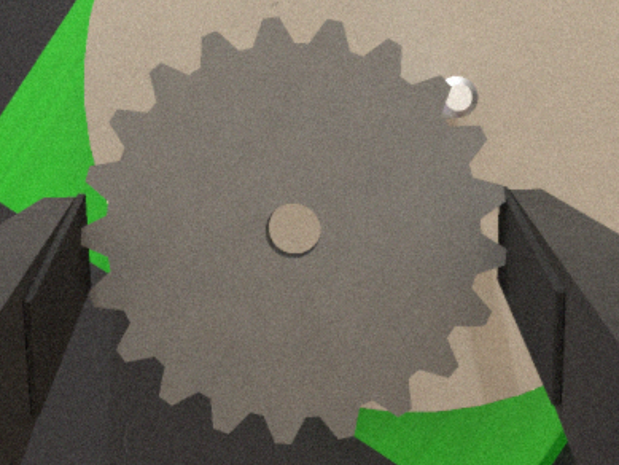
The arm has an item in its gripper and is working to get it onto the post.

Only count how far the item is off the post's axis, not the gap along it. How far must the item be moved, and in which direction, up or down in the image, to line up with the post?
17 mm up
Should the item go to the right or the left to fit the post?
It should go to the right.
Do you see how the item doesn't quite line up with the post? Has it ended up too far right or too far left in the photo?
It's ended up too far left.
